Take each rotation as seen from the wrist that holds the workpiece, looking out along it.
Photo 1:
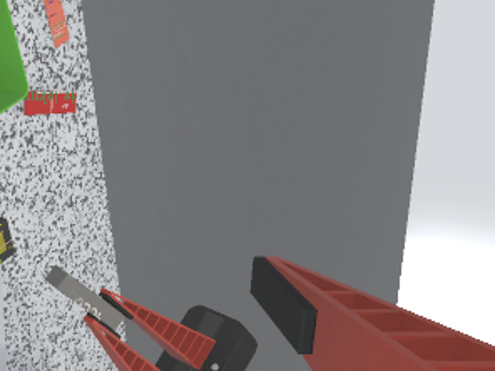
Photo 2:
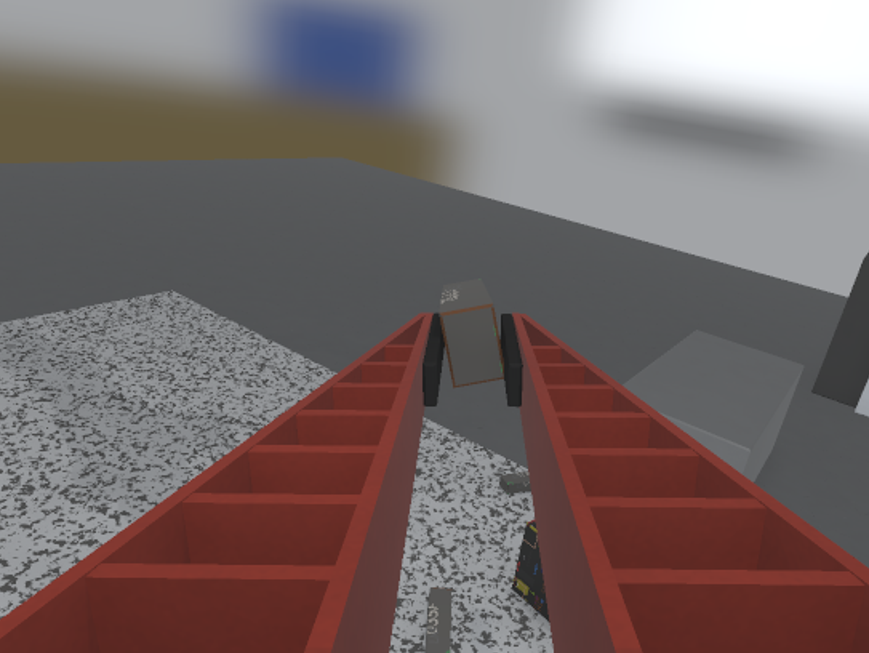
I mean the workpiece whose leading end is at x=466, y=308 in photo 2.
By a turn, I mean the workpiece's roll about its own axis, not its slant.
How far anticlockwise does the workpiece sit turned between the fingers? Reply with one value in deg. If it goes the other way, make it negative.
10.7
